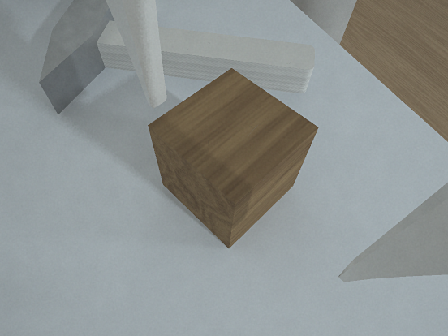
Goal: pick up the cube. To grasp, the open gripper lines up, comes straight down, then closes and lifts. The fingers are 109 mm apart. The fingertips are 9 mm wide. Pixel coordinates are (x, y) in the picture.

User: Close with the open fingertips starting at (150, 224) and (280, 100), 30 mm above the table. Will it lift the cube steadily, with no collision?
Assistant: Yes
